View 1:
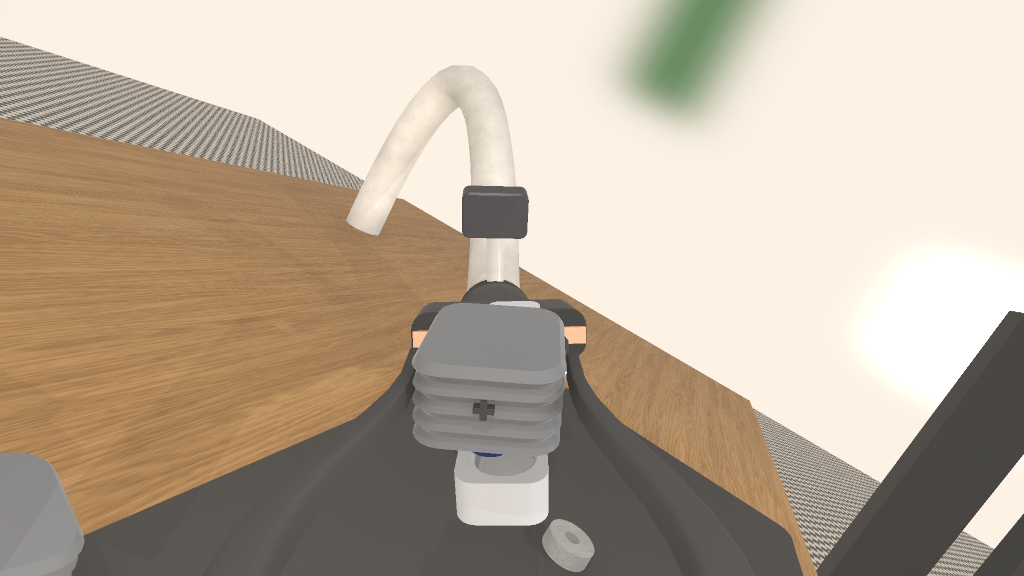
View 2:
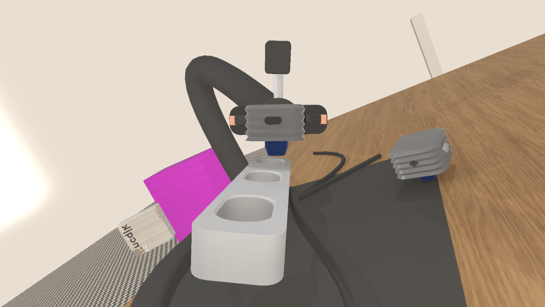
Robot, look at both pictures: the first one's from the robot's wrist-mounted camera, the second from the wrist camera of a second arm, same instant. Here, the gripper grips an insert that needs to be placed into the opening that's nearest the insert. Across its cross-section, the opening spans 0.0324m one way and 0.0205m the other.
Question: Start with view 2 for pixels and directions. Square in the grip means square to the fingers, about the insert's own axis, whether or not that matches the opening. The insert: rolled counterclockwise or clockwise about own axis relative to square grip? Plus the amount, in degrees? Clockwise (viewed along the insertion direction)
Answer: Clockwise, 5°

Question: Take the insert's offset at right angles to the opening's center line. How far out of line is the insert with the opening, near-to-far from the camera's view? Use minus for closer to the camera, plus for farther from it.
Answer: +3 mm

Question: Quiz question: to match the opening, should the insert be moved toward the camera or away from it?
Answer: Toward it

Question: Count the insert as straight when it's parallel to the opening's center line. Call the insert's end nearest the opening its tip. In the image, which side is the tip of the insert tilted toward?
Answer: Right

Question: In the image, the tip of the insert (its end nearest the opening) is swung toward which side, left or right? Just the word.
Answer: right

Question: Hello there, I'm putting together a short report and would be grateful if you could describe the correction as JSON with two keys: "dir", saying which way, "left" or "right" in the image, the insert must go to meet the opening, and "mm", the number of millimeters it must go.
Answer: {"dir": "left", "mm": 5}

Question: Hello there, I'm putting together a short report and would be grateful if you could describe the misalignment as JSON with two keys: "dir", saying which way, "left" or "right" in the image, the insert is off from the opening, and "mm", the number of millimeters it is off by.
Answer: {"dir": "right", "mm": 5}

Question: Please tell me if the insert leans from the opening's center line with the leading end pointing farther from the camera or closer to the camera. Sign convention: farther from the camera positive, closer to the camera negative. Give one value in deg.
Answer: -1
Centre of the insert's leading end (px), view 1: [490, 436]
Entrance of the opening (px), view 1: [504, 444]
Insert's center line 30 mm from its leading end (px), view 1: [493, 357]
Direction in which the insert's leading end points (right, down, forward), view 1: [-0.04, 0.95, 0.32]
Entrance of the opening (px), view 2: [271, 160]
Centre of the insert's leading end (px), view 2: [277, 154]
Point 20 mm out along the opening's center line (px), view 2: [272, 136]
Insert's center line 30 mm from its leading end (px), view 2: [276, 117]
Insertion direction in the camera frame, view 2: [-0.06, 0.99, 0.12]
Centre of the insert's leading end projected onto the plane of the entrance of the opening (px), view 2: [276, 160]
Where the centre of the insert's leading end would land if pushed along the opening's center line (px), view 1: [491, 449]

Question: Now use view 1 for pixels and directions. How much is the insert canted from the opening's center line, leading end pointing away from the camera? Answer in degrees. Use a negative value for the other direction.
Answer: 1

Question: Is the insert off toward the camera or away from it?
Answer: toward
